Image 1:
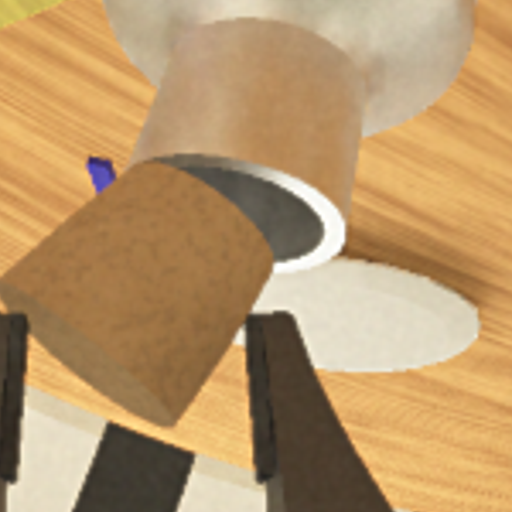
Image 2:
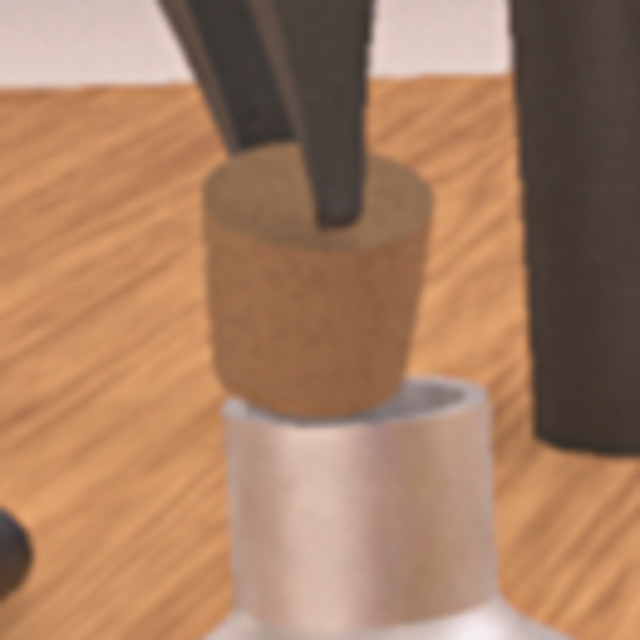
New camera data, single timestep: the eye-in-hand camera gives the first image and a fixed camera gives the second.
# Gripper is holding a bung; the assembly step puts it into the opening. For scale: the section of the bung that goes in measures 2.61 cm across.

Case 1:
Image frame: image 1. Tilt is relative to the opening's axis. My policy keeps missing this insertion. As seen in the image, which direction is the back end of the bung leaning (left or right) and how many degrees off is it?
Left, 20 degrees

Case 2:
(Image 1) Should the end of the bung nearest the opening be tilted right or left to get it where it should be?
left

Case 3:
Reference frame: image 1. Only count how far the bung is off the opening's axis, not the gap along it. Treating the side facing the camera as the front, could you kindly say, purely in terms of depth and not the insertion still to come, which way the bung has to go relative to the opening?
Toward the back

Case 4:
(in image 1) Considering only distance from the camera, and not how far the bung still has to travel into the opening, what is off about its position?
It is too close to the camera
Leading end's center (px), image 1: x=198, y=224
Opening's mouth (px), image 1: x=229, y=219
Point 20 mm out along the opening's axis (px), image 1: x=190, y=347
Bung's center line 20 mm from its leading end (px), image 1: x=99, y=337
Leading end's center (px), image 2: x=309, y=369
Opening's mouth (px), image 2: x=355, y=400
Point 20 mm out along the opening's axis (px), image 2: x=346, y=238
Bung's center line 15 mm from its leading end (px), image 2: x=315, y=259
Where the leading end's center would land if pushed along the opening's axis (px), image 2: x=311, y=410
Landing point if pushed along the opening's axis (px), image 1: x=208, y=192

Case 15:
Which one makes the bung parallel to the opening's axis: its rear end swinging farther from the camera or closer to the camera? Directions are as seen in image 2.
Farther

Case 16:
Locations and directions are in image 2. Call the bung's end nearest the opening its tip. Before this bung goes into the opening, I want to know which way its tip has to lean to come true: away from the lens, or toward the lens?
Toward the lens
